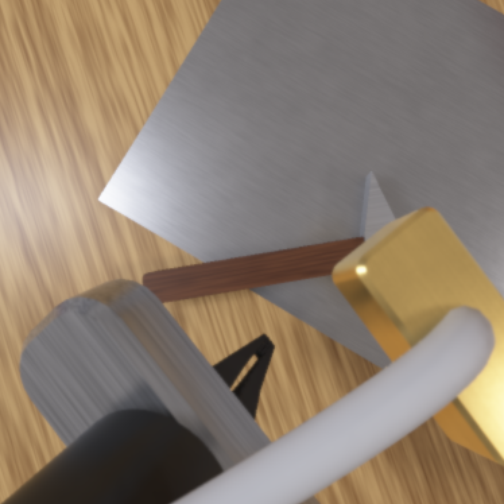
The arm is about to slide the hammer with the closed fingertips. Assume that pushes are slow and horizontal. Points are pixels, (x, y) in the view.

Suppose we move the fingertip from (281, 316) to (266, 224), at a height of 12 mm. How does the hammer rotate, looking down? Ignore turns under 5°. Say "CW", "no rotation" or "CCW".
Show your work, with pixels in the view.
In the view, it goes mostly up.
The center of mass is at (370, 255).
The push's line passes left of the center of mass.
Pushing up, left of the center of mass, turns it clockwise.
Answer: CW
